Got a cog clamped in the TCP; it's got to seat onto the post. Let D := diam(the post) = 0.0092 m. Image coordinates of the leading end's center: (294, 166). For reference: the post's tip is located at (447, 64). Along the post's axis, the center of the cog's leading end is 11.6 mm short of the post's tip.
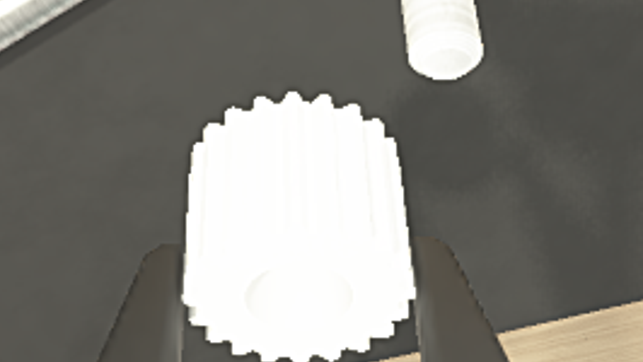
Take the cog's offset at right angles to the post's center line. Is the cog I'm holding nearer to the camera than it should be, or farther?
It's farther than it should be.

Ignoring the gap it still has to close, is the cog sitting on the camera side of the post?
No

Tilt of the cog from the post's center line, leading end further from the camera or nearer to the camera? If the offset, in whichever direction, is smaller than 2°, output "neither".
further

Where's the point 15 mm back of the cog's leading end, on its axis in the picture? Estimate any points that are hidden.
(297, 273)

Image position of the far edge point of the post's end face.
(447, 79)

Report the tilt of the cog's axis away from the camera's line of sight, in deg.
49°

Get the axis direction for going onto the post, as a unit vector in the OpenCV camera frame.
[-0.02, -0.67, 0.74]

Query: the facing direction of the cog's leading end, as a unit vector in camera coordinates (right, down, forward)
[-0.01, -0.59, 0.81]

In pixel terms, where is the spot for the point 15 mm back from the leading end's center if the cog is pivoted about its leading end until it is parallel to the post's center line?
(298, 281)

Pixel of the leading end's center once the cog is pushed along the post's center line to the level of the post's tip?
(292, 88)
